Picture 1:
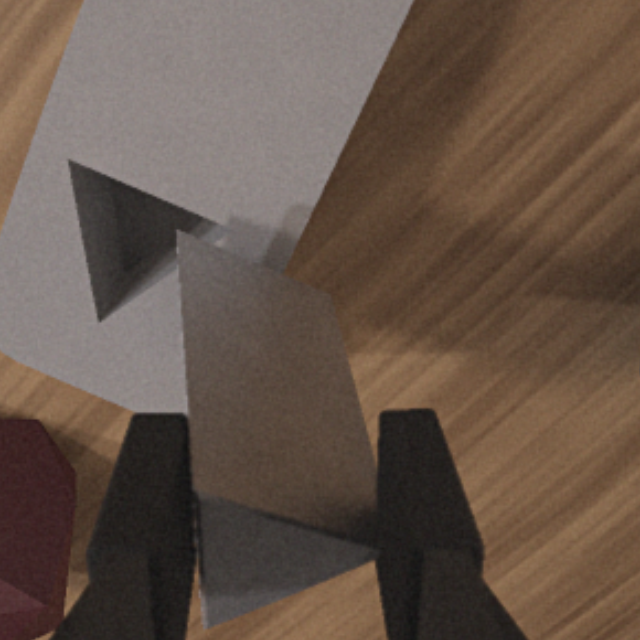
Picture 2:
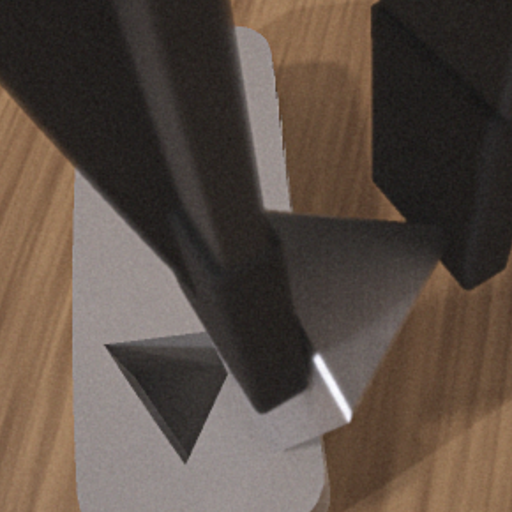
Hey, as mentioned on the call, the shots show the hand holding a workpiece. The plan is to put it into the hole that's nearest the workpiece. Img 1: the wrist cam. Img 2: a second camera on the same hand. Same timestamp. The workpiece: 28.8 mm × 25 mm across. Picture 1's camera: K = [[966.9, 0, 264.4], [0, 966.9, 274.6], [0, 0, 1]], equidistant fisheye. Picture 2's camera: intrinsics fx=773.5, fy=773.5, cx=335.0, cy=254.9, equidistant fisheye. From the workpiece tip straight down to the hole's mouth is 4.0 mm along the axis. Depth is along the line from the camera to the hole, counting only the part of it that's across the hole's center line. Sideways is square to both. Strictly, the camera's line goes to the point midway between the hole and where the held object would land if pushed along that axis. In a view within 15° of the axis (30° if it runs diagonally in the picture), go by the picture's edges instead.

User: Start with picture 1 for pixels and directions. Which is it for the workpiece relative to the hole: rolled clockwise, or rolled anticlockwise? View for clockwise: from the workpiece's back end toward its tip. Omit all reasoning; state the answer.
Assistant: clockwise
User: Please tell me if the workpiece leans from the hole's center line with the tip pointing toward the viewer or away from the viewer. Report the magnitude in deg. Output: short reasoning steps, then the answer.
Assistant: Tip at (229, 298)
50 mm back along its center line: (262, 535)
If it were straight, that would be at (187, 465)
The difference has a component of 50.0 px away from the viewer
At about 6.65 px/mm, that's 50.0 / 6.65 = 7.5 mm
Its back end leans asin(7.5 / 50) = 9° that way, so its tip points toward the viewer
So: 9° toward
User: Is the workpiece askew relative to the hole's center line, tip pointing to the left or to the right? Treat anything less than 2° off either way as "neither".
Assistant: left
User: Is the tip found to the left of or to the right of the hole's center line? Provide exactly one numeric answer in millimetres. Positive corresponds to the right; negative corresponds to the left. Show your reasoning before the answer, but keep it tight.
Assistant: Tip at (229, 298), hole at (132, 239)
Gap along the axis ≈ 4.0 mm
Pushed straight in, it lands at (232, 288)
Its miss has a component of 111.6 px to the right
Scale that way ≈ 5.96 px/mm
Offset = 111.6 / 5.96 = 18.7 mm
So: 18.7
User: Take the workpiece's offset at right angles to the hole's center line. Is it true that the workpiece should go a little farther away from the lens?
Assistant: No
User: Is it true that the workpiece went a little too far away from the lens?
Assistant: Yes
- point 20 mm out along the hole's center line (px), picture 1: (105, 285)
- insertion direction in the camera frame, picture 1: [0.07, -0.38, 0.92]
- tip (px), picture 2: (273, 364)
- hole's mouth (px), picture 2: (178, 377)
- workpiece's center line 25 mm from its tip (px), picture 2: (300, 335)
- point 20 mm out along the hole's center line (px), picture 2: (152, 343)
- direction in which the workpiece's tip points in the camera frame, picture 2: [-0.24, 0.31, 0.92]
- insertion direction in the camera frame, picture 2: [0.03, 0.43, 0.90]
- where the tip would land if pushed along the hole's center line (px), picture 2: (275, 370)
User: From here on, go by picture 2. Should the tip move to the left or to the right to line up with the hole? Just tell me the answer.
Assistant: left
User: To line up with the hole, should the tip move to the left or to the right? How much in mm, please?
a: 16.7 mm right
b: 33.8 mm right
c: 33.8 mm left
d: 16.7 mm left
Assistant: d
